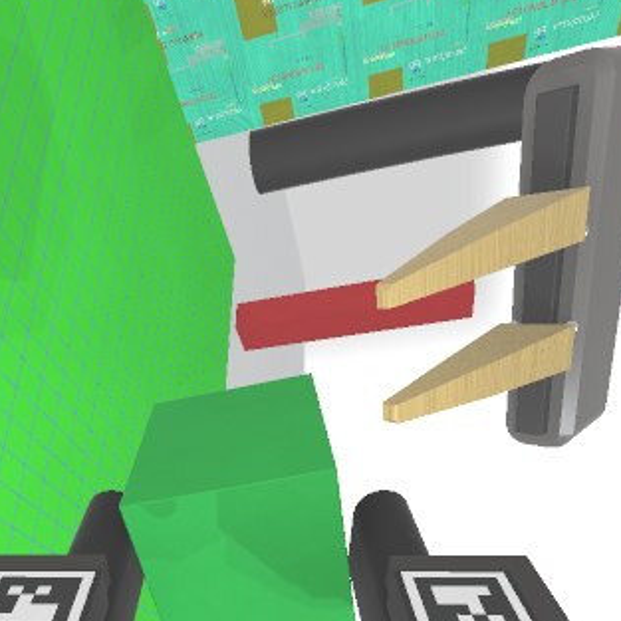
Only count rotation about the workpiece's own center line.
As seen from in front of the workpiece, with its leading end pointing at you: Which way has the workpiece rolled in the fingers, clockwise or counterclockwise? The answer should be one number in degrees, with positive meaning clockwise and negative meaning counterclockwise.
11
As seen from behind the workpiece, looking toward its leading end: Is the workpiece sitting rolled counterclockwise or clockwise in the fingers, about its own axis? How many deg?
11° counterclockwise
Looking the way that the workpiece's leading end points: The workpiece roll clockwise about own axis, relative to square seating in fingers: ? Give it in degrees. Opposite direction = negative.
-11
